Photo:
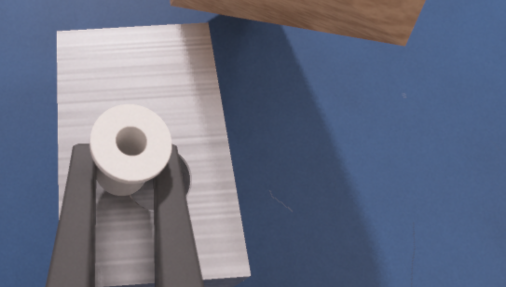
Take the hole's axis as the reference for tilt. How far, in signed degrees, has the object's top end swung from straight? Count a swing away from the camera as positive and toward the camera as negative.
+3°

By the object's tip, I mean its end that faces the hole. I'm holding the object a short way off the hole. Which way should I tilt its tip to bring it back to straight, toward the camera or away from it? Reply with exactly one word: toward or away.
away

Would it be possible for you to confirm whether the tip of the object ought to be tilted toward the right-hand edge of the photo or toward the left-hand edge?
It ought to be tilted toward the right-hand edge.

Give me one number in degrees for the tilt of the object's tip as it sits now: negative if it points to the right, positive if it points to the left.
+7°

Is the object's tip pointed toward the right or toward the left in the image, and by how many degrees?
Toward the left, 7°

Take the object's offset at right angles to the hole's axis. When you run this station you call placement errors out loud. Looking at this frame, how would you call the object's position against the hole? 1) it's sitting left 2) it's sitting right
1

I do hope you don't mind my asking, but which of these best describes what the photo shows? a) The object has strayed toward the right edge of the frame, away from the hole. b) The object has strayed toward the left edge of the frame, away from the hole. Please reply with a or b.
b
